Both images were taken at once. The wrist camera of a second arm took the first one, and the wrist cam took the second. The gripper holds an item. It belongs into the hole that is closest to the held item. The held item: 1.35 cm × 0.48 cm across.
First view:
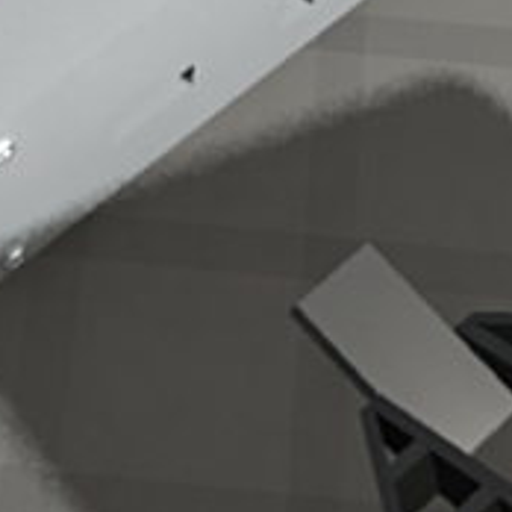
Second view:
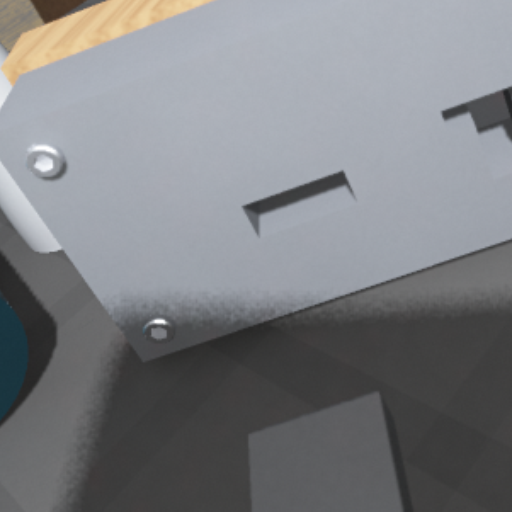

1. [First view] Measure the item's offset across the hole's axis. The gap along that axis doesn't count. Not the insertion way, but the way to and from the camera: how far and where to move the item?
1 mm closer to the camera

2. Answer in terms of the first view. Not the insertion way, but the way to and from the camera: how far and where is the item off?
1 mm too far from the camera

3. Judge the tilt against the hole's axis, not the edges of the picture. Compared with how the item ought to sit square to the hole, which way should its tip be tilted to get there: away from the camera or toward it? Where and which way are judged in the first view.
Away from the camera

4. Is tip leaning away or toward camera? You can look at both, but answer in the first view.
toward
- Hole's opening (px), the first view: (154, 104)
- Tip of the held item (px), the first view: (326, 275)
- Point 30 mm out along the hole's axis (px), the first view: (302, 251)
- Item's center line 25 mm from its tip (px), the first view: (457, 416)
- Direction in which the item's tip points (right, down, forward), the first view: [-0.67, -0.71, 0.24]
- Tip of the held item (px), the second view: (320, 420)
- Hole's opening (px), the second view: (300, 204)
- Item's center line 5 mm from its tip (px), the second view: (327, 468)
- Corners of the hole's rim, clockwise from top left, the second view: (241, 206), (343, 170), (358, 203), (259, 238)
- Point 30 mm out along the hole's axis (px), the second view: (310, 379)
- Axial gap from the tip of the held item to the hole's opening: 34 mm
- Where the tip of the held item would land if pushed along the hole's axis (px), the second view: (306, 210)
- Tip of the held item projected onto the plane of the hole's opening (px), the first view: (157, 106)
